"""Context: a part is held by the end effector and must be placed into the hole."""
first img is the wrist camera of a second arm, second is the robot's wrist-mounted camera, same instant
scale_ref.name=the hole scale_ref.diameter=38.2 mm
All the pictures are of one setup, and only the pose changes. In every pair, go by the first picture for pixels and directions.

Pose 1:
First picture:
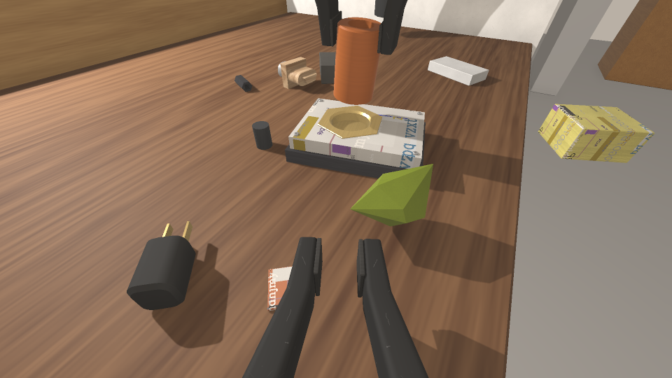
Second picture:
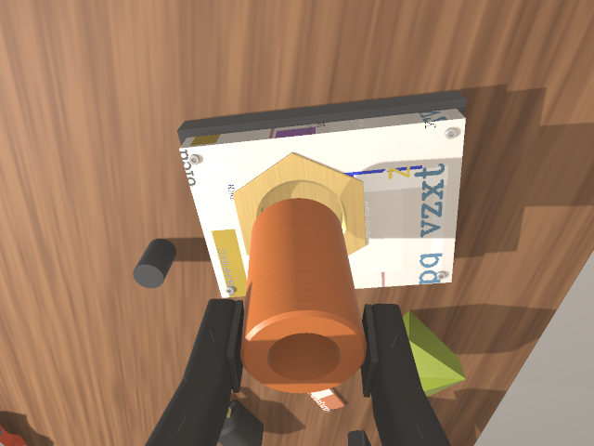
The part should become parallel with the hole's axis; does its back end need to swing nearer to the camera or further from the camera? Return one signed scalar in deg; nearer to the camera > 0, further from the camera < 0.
-4

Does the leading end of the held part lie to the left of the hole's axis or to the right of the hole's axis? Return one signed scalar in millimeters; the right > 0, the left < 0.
1.1

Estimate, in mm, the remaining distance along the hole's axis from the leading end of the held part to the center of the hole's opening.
23.1 mm

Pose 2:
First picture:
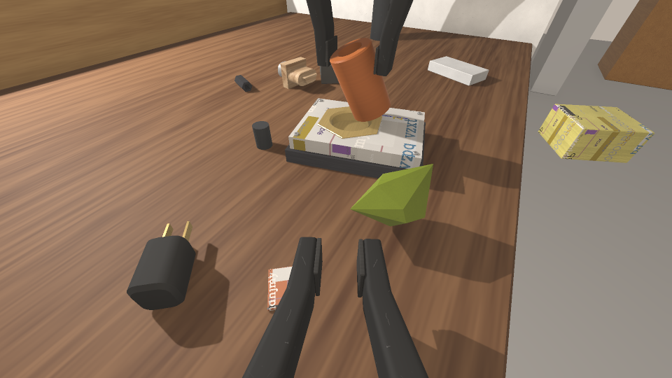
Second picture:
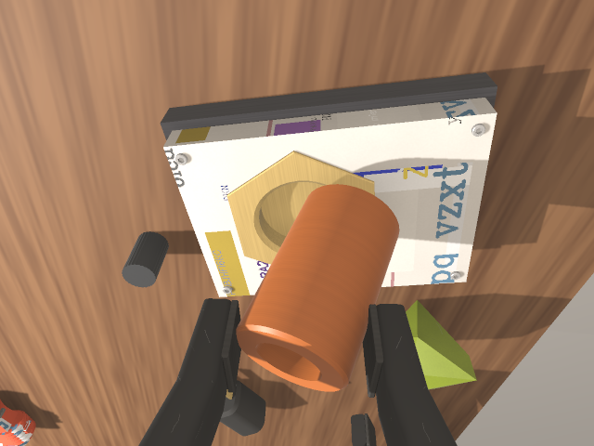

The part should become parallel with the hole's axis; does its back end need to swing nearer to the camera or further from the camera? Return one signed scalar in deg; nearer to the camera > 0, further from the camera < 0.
-5

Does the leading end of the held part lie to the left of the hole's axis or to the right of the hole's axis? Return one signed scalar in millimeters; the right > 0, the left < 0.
19.9

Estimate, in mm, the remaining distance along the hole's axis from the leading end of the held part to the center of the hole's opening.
10.2 mm
